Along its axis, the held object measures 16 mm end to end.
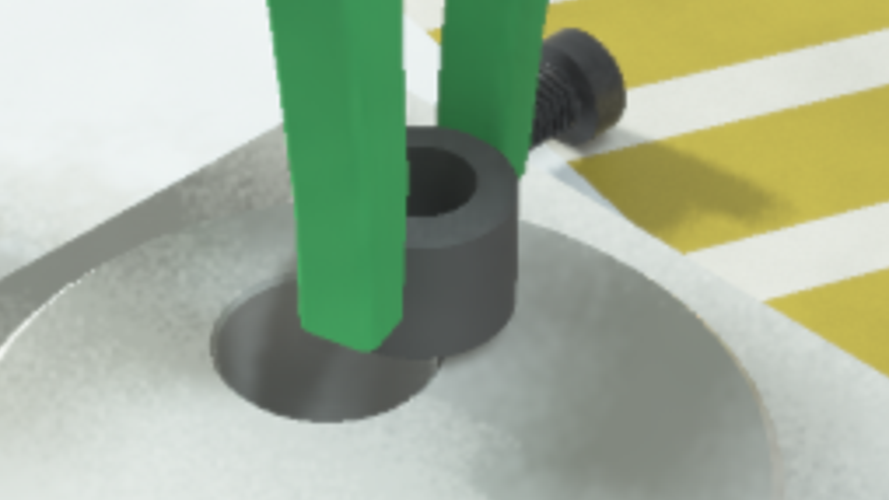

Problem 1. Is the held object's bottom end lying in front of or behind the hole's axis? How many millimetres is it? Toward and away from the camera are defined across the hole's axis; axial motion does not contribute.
behind, 6.0 mm

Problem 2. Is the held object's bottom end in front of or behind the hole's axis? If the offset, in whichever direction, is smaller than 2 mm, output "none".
behind

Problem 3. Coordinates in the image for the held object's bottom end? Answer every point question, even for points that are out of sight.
[419, 295]

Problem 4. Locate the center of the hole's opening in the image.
[328, 342]

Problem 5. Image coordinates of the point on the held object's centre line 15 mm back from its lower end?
[420, 189]

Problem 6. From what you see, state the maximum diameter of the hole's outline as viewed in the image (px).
223 px

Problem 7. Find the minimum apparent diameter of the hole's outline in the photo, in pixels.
146 px

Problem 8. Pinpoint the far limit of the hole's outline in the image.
[330, 271]

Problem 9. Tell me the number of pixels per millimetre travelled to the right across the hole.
9.1

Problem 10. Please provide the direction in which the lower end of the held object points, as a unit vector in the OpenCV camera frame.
[-0.02, 0.85, 0.53]

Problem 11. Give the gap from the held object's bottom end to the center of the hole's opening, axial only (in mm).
1.9 mm

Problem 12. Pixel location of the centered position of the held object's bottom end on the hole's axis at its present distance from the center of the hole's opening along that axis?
[328, 329]

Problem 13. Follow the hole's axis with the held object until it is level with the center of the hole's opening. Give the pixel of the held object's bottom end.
[419, 308]
